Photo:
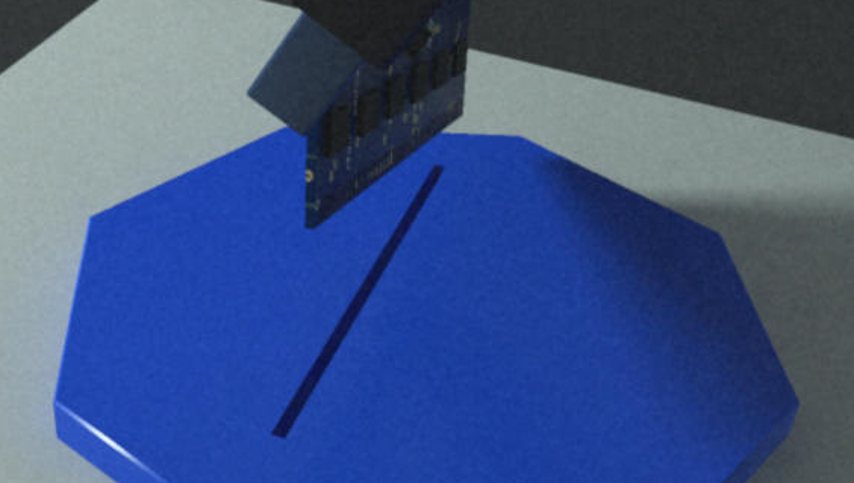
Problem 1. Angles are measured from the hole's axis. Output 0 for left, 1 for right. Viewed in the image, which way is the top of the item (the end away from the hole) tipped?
0

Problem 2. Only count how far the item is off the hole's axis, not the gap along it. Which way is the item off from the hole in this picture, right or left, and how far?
Right, 2.8 mm

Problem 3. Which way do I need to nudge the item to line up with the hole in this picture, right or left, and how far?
Left, 2.8 mm

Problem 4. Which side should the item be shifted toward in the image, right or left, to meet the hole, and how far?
Left, 2.8 mm

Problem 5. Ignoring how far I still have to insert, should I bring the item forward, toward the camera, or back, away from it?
I should bring it forward.

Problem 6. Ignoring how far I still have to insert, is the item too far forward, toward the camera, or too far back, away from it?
It's too far back.

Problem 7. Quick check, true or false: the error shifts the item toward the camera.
False

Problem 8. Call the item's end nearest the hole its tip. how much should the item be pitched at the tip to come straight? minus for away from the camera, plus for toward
-17°
